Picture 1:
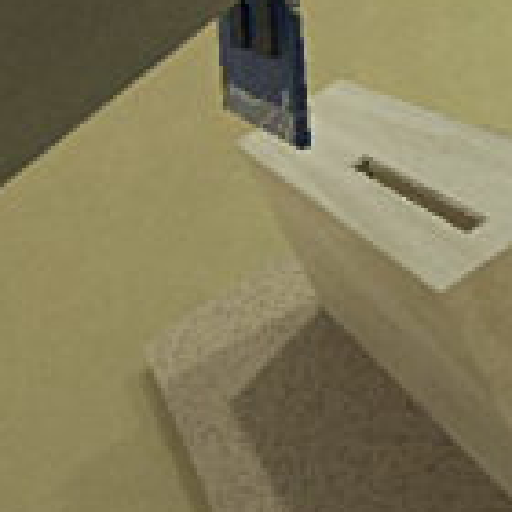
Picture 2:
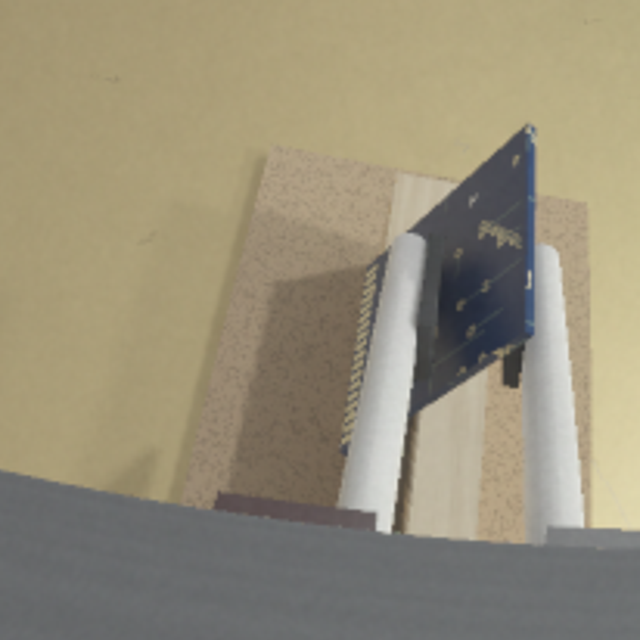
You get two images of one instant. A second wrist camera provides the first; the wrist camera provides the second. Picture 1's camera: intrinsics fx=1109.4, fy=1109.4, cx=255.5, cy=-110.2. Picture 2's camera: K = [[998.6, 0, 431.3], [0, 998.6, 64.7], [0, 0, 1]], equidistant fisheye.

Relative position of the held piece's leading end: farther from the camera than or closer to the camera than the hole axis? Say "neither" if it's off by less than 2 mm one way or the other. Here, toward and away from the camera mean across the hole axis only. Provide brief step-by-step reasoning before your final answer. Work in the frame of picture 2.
Picture 2: leading end at (357, 356), hole at (409, 433)
Picture 1: leading end at (261, 126), hole at (408, 188)
Let g be the gap along the axis, d the offset away from picture 2's camera, and s the offset to the right in picture 2
s ≈ -12.7 mm
In picture 2 it looks 9.3 mm out along the axis: 0.46 g + 0.88 d + 0.07 s = 9.3
In picture 1 it looks 15.2 mm out along the axis: 0.93 g + 0.36 d + 0.03 s = 15.2
Solving: g = 15.4 mm, d = 3.5 mm
Answer: farther
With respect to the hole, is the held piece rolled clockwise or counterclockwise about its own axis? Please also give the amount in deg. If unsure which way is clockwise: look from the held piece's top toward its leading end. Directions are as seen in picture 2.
0°
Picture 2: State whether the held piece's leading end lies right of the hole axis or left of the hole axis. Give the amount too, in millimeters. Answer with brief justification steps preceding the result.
Leading end at (357, 356), hole at (409, 433)
Gap along the axis ≈ 15.4 mm
Pushed straight in, it lands at (347, 398)
Its miss has a component of 70.1 px left
Scale that way ≈ 5.52 px/mm
Offset = 70.1 / 5.52 = 12.7 mm
Answer: left, 12.7 mm
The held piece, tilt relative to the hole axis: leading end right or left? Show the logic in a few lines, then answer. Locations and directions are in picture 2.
Leading end at (357, 356)
30 mm back along its center line: (461, 275)
If it were straight, that would be at (382, 254)
The difference has a component of 81.1 px right
At about 6.75 px/mm, that's 81.1 / 6.75 = 12.0 mm
Its top leans asin(12.0 / 30) = 24° that way, so its leading end points left
Answer: left
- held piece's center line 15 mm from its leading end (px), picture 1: (252, 9)
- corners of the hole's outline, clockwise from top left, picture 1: (350, 164), (363, 156), (483, 220), (467, 231)
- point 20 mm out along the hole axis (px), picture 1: (336, 51)
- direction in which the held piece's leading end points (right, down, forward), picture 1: [0.08, 1.00, -0.05]
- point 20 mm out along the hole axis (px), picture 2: (429, 381)
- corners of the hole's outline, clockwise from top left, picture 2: (413, 343), (425, 345), (404, 533), (391, 531)
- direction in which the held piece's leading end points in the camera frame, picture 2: [-0.57, 0.60, 0.57]
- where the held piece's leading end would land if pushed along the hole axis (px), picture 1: (316, 229)
